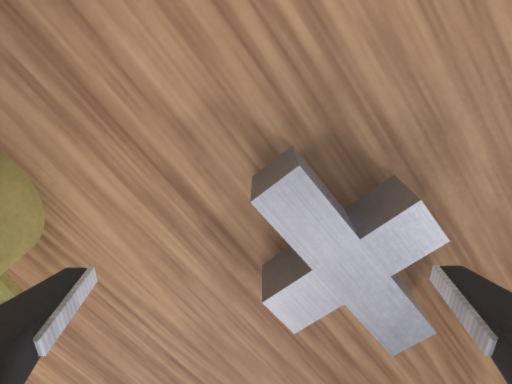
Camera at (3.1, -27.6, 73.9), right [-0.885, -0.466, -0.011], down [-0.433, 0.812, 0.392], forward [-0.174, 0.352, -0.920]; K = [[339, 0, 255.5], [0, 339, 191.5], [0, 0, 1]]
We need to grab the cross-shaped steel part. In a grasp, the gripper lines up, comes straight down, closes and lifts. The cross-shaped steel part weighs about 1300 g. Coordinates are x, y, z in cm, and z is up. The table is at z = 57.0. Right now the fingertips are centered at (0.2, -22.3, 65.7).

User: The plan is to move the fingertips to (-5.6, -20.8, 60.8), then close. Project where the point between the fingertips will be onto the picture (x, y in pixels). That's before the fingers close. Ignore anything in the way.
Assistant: (354, 281)

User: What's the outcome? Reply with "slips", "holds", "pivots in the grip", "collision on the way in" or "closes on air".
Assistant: closes on air
